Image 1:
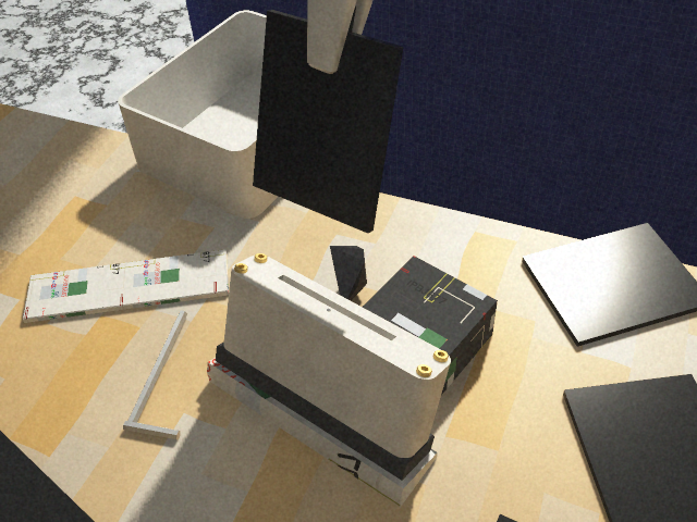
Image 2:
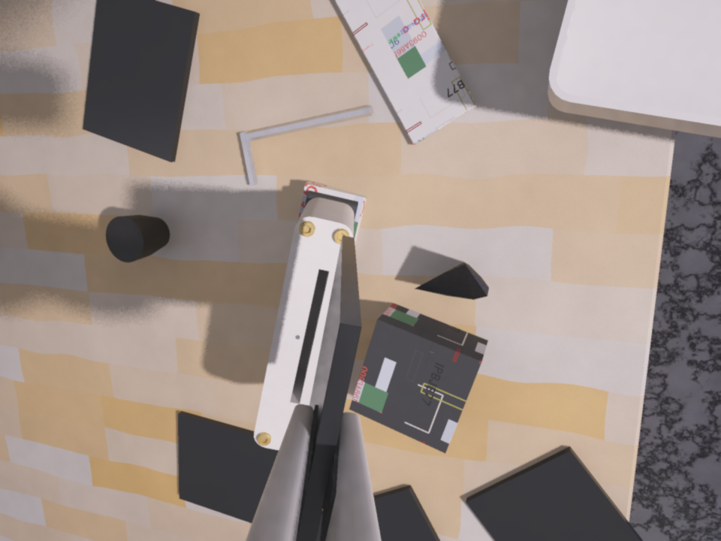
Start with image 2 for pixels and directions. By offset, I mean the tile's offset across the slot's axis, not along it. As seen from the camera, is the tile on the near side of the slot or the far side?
near
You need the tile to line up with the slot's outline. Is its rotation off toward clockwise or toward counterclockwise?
It's off toward counterclockwise.
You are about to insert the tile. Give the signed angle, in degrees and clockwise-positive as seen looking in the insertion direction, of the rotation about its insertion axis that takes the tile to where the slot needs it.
+2°
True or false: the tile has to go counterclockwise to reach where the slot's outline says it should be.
False.
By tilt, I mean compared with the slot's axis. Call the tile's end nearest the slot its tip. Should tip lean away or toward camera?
toward
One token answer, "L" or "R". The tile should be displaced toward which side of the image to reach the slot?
L
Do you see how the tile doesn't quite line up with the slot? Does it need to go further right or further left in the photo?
It needs to go further left.
